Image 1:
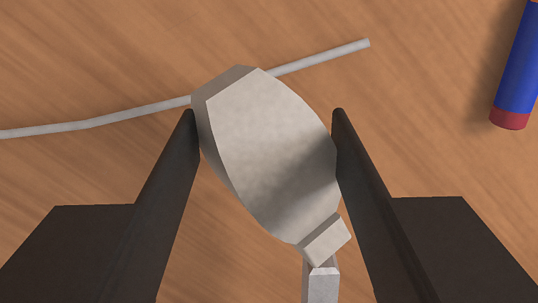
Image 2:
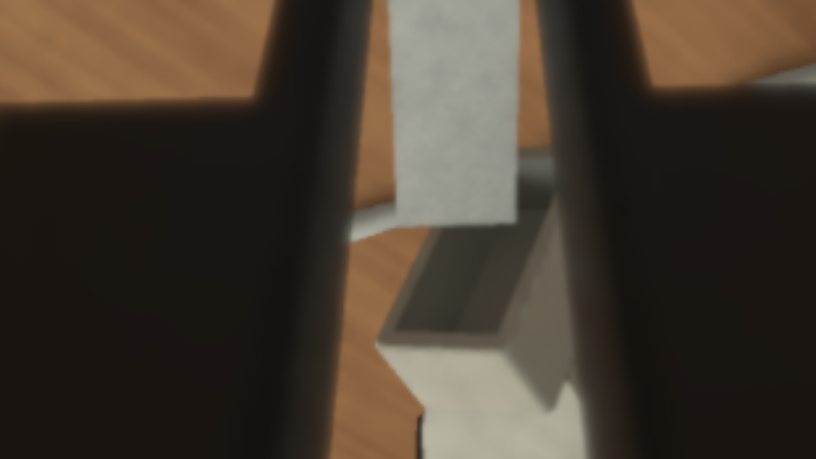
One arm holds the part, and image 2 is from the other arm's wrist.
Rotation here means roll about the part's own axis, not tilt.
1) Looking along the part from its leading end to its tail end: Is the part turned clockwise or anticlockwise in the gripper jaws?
clockwise

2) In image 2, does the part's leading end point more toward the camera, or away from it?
toward

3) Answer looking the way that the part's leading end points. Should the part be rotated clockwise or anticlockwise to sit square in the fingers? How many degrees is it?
clockwise, 26°
